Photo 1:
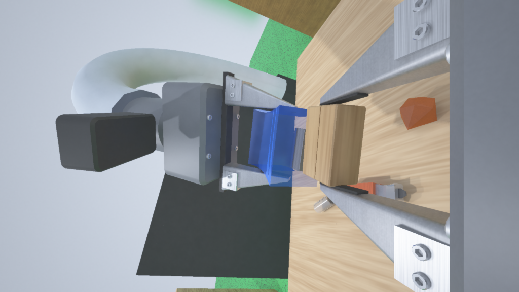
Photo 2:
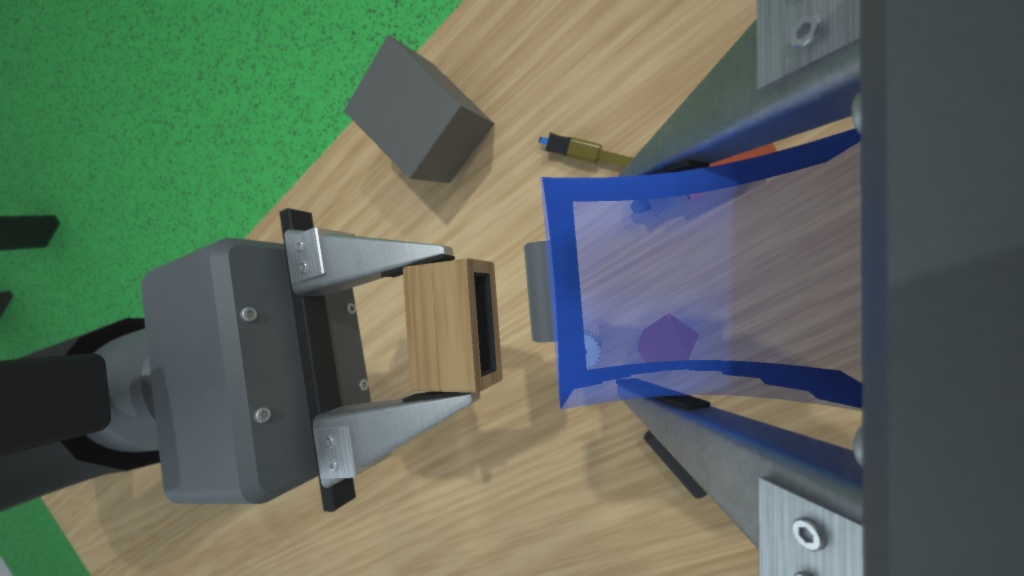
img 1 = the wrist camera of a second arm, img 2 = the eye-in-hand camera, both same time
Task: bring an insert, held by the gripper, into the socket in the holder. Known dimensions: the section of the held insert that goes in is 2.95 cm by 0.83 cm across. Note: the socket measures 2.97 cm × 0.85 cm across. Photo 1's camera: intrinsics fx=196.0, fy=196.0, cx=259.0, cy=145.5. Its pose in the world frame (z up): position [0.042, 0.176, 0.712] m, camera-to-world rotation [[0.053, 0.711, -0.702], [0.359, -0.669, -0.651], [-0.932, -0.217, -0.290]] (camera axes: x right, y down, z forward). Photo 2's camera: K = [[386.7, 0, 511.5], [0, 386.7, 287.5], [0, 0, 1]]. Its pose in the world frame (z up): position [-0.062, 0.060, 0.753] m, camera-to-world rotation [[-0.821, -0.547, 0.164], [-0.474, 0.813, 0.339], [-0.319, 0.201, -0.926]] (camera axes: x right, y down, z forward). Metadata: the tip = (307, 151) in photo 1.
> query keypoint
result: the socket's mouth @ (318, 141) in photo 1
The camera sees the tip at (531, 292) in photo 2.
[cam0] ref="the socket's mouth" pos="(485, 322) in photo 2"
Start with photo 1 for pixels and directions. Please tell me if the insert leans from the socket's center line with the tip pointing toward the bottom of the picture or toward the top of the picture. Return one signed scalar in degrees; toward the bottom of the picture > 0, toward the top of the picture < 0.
1

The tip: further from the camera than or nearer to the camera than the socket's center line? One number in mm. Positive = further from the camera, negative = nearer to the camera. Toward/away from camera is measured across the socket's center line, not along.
4.4

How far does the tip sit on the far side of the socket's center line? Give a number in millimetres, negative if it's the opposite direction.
4.4

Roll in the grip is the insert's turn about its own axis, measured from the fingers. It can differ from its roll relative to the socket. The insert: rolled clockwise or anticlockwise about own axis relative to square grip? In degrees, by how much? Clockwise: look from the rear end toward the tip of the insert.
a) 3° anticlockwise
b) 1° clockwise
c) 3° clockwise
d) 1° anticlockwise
a

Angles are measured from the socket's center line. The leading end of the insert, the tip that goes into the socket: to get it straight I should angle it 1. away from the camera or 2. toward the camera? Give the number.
1

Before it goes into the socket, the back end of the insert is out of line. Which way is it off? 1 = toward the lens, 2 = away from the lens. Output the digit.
2

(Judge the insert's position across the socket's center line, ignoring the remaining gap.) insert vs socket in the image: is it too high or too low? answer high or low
low

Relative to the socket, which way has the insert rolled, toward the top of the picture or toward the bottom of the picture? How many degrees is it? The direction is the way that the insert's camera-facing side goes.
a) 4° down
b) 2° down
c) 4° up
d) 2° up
c

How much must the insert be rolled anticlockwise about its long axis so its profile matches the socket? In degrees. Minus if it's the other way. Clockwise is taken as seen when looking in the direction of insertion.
-4

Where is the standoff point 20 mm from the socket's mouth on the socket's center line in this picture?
(300, 137)

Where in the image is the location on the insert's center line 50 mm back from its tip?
(279, 141)

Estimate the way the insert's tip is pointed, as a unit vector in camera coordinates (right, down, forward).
[0.28, 0.14, -0.95]

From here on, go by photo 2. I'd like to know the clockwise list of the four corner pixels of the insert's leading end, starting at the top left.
(523, 245), (531, 246), (539, 335), (532, 340)

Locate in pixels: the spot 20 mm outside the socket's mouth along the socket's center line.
(546, 319)

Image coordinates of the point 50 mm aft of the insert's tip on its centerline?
(714, 278)

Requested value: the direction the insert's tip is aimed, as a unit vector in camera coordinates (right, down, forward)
[-0.93, 0.07, 0.35]

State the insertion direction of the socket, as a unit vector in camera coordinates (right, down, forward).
[-0.91, 0.08, 0.40]

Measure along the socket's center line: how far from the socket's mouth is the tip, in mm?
15.2 mm

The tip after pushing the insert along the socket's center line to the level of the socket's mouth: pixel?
(487, 295)

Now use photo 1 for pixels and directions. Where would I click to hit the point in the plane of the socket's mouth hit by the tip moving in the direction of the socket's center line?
(320, 155)

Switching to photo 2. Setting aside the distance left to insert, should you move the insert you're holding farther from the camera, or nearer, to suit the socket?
Nearer

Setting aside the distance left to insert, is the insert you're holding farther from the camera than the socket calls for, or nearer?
Farther
